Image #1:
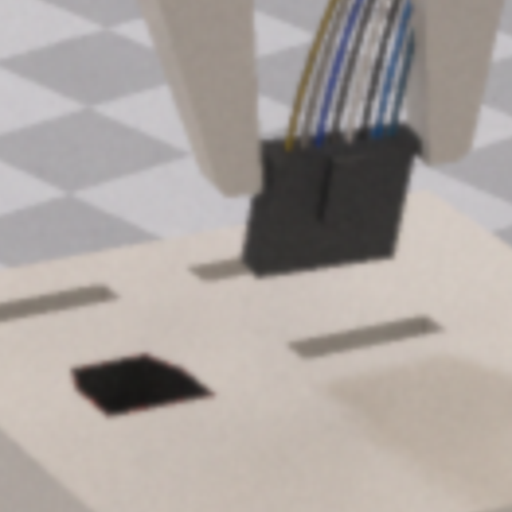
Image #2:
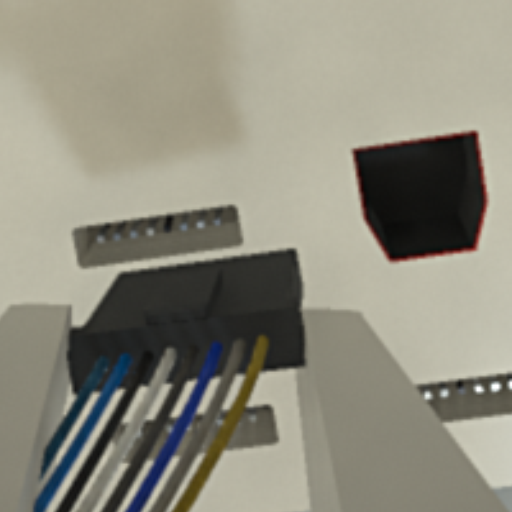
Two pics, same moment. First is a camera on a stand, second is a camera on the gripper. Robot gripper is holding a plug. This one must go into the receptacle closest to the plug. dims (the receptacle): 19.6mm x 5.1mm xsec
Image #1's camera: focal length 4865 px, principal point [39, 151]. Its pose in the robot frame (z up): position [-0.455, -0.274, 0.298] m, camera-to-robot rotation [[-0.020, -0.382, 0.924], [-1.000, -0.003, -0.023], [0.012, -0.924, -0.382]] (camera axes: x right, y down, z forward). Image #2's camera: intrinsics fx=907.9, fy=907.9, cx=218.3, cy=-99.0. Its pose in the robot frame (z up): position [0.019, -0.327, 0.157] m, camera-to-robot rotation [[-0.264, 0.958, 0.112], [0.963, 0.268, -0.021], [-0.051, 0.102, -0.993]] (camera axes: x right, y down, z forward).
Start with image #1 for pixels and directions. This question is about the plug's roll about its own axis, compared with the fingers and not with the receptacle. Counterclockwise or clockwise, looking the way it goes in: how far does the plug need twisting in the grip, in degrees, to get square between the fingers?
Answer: clockwise, 12 degrees

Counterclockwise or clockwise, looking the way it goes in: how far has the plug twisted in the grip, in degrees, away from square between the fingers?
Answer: counterclockwise, 12 degrees

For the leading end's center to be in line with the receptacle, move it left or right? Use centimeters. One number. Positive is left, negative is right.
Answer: -0.60

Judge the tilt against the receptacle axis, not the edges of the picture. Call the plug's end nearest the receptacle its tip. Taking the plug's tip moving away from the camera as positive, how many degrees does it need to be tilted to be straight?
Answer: -6°

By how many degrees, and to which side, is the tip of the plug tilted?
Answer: 7° to the left

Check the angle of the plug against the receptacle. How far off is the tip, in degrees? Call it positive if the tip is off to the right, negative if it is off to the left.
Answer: -7°

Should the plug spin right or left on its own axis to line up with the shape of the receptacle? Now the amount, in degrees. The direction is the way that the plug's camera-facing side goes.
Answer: Left, 1°

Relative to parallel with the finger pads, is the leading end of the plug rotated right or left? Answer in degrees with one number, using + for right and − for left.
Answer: -9

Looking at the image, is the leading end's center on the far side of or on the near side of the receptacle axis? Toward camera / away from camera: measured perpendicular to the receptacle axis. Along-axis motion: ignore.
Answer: Near side

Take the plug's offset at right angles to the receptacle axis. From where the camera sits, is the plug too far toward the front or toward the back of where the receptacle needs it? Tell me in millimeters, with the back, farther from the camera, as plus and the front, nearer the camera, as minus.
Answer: -3.2 mm
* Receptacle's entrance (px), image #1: [365, 337]
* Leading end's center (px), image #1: [317, 260]
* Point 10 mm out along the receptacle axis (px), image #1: [368, 260]
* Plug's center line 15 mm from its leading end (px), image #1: [338, 151]
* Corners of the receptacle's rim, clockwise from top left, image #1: [283, 343], [425, 314], [447, 330], [304, 359]
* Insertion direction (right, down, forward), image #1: [-0.01, 0.92, 0.38]
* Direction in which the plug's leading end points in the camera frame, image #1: [-0.13, 0.86, 0.48]
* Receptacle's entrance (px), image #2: [157, 237]
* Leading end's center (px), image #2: [209, 281]
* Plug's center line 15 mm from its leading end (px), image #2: [185, 345]
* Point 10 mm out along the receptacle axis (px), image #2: [145, 281]
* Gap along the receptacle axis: 1.11 cm
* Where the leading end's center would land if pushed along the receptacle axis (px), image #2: [215, 231]
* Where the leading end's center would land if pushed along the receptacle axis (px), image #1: [314, 346]
